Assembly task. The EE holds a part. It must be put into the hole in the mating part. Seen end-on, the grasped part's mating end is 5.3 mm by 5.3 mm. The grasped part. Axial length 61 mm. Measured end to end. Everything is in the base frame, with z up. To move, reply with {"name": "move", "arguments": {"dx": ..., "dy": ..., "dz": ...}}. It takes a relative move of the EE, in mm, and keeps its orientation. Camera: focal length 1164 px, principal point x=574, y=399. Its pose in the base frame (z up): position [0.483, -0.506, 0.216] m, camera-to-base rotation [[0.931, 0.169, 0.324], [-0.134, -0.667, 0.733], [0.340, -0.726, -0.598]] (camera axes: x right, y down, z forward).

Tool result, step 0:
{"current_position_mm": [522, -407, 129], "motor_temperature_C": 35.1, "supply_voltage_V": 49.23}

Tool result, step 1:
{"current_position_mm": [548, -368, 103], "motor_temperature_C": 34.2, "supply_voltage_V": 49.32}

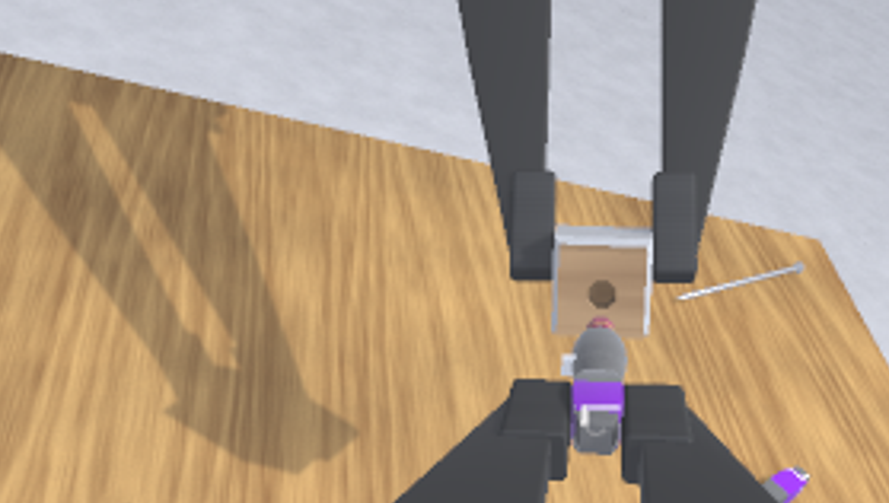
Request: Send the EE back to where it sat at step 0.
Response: {"name": "move", "arguments": {"dx": -26, "dy": -39, "dz": 26}}

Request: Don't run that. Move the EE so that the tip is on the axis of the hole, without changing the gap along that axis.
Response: {"name": "move", "arguments": {"dx": 0, "dy": 0, "dz": 0}}
